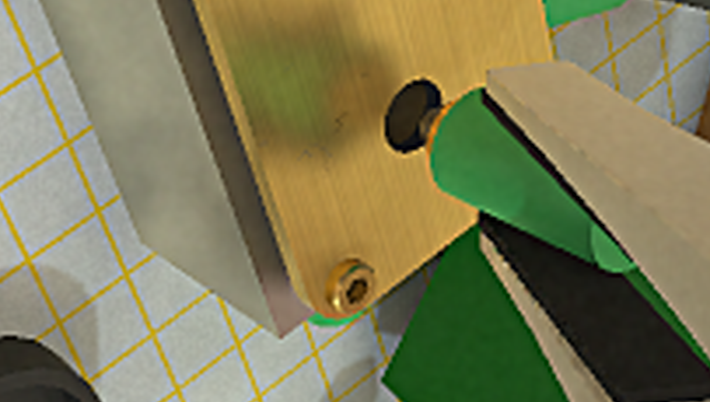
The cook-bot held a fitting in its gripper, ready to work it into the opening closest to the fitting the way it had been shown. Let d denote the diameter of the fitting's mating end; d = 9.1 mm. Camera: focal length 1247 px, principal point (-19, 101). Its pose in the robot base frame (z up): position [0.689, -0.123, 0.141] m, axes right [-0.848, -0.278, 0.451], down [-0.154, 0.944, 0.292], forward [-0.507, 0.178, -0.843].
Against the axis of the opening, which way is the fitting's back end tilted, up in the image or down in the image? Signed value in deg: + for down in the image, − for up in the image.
1

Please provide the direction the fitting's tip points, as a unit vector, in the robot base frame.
[0.00, -0.01, -1.00]

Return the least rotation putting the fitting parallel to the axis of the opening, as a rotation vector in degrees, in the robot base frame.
[1, 0, 0]

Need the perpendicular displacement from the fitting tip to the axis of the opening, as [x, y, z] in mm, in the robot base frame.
[0.0, 0.0, 0.0]

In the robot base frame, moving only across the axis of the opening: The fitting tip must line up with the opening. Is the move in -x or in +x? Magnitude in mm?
0.0 mm
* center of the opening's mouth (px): (413, 116)
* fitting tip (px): (431, 124)
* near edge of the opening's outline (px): (388, 106)
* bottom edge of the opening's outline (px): (397, 151)
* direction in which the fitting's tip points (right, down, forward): [-0.45, -0.30, 0.84]
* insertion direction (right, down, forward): [-0.45, -0.29, 0.84]
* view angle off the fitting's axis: 51°
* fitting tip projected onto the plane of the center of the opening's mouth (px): (413, 116)
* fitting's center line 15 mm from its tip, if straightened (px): (536, 166)
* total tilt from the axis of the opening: 1°
